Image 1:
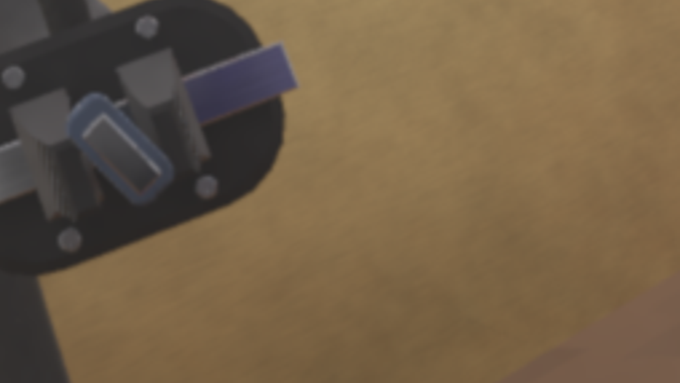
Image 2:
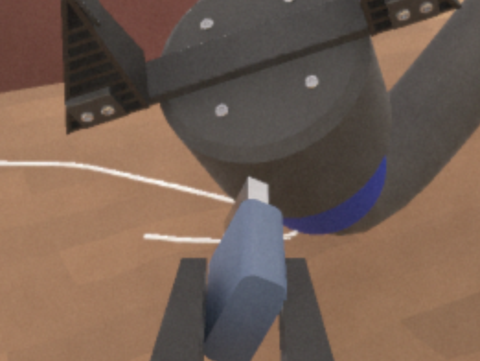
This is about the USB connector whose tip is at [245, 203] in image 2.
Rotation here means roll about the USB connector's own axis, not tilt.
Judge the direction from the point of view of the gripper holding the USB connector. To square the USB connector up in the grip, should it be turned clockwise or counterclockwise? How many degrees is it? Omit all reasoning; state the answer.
counterclockwise, 25°
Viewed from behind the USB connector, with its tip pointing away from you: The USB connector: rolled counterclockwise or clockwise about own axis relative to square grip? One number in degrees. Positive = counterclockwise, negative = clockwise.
-25
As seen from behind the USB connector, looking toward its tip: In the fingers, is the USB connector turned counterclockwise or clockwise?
clockwise
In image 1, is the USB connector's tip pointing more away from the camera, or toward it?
toward
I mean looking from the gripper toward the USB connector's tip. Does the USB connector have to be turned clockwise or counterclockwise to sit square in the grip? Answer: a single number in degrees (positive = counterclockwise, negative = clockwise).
25
